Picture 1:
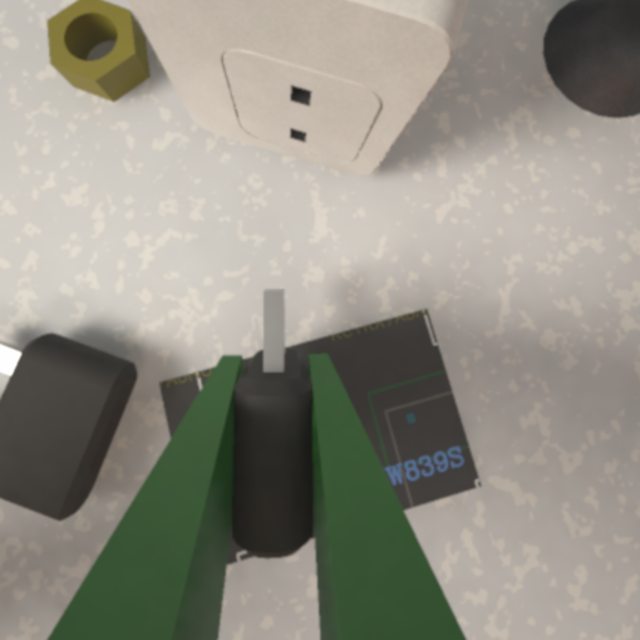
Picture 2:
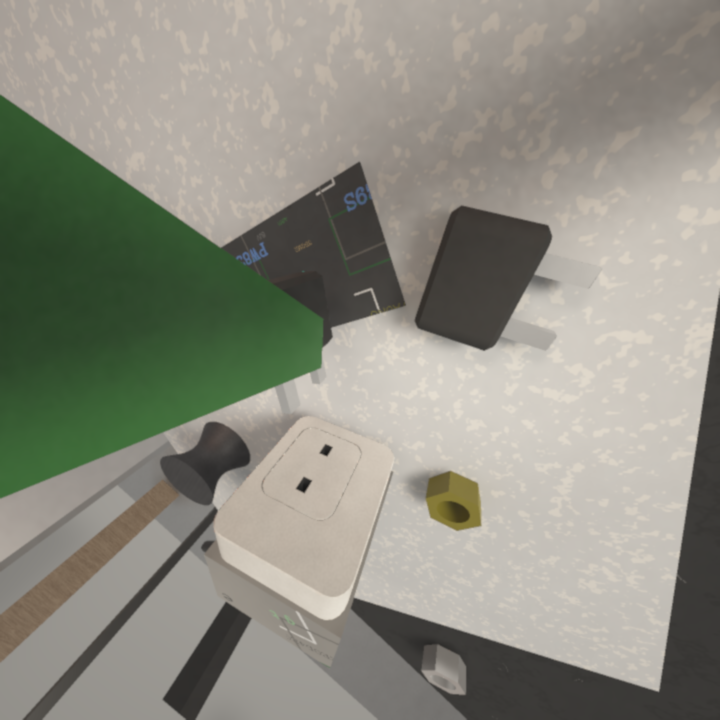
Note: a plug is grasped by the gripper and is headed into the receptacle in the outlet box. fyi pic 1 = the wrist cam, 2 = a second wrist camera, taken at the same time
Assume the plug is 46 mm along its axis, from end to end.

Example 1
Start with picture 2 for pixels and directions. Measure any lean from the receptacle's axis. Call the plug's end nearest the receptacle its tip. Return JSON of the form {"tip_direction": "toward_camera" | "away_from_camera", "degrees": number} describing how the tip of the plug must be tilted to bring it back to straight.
{"tip_direction": "away_from_camera", "degrees": 9}
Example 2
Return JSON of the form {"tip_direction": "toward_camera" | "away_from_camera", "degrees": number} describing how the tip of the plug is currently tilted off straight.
{"tip_direction": "toward_camera", "degrees": 9}
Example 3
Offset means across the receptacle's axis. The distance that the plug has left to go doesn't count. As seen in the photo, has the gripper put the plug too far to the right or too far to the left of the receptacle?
It has put it too far to the left.
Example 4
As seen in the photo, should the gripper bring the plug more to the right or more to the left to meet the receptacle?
It should bring it more to the right.
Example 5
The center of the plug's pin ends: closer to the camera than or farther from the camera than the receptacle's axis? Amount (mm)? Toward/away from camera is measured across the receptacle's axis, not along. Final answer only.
Farther, 2.8 mm
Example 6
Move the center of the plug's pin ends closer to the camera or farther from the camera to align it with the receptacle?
Closer
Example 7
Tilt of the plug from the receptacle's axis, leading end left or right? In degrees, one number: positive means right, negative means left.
15
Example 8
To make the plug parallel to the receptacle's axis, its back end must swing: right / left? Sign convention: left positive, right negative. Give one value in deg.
-15
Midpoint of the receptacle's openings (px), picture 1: (299, 117)
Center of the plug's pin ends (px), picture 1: (275, 288)
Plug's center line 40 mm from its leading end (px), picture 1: (275, 469)
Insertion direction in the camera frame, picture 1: [0.29, -0.95, 0.15]
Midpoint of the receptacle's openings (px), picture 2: (315, 466)
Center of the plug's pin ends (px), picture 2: (307, 394)
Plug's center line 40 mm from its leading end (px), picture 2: (283, 297)
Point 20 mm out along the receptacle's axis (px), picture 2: (318, 438)
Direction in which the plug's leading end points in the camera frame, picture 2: [0.12, 0.90, 0.41]
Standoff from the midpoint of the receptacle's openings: 42.8 mm
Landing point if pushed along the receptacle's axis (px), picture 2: (303, 461)
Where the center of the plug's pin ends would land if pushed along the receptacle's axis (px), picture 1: (326, 125)
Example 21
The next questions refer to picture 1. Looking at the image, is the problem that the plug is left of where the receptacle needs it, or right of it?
It's right of it.
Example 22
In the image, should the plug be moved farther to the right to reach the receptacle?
No
